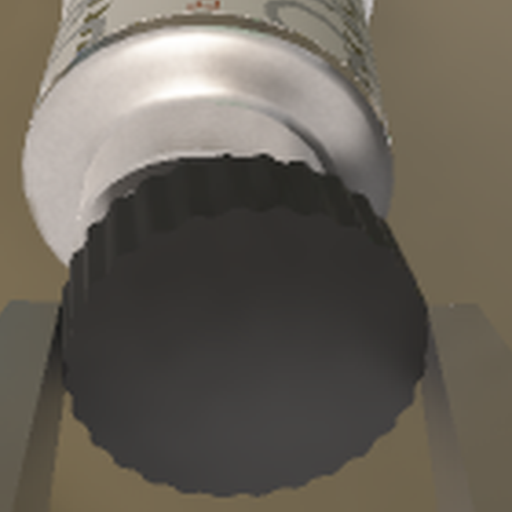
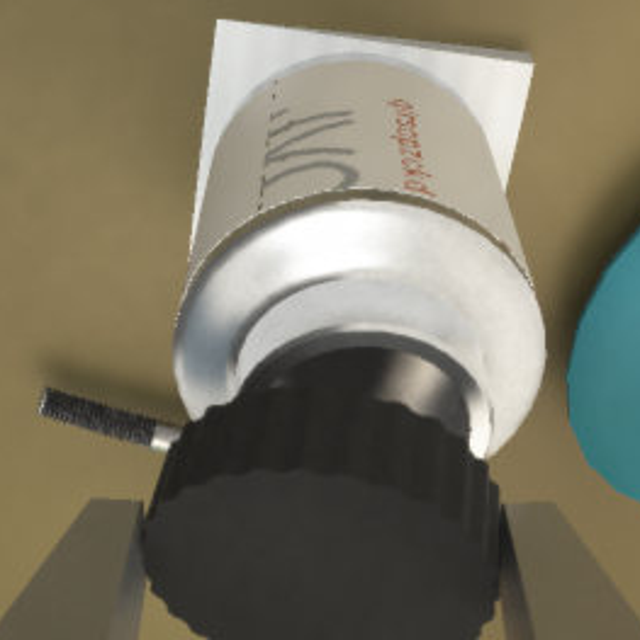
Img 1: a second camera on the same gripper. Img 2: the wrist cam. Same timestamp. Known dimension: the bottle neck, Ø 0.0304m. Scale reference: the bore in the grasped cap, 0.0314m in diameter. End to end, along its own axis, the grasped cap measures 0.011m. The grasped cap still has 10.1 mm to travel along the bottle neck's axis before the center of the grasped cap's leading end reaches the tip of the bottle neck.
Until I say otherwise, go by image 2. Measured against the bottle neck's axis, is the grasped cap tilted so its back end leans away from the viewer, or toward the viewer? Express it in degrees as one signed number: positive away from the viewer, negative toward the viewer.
8
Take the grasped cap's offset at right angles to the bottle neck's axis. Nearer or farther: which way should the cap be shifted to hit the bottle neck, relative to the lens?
Nearer
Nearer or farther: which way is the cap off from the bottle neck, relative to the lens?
Farther
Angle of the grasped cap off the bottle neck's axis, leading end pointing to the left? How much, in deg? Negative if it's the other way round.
-8
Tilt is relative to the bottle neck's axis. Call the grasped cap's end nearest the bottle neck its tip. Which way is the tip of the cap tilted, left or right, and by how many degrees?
Right, 8 degrees
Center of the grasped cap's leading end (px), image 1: (235, 304)
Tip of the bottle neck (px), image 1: (203, 258)
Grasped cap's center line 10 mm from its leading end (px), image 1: (248, 359)
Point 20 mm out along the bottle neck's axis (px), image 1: (198, 382)
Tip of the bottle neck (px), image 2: (362, 434)
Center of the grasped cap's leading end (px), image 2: (330, 505)
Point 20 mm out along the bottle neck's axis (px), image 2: (368, 556)
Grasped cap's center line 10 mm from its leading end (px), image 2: (317, 577)
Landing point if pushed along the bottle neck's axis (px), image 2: (330, 447)
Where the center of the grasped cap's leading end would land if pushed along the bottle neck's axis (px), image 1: (236, 246)
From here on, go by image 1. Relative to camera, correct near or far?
Far
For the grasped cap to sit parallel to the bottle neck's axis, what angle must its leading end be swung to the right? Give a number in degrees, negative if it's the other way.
7
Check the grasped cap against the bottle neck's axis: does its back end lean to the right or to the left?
Right
